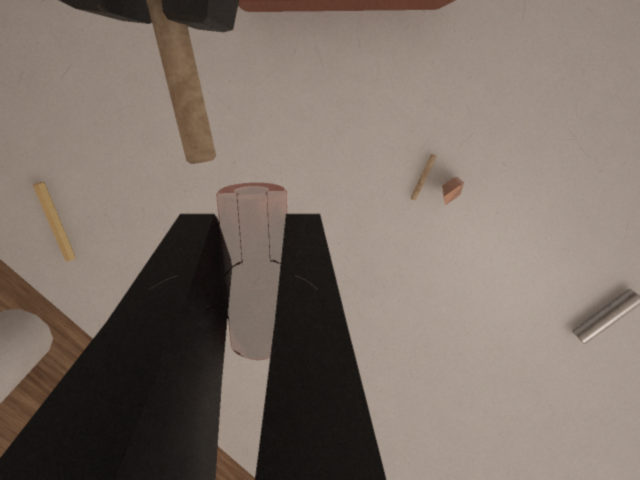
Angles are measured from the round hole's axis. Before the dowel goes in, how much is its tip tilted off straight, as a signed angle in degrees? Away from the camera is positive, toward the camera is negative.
-4°

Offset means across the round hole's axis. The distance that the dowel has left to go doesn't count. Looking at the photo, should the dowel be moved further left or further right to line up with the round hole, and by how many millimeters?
Further right, 8 mm

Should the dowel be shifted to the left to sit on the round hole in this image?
No

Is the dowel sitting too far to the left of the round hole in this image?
Yes

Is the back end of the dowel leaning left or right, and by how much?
Left, 7°

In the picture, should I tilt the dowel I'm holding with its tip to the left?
Yes
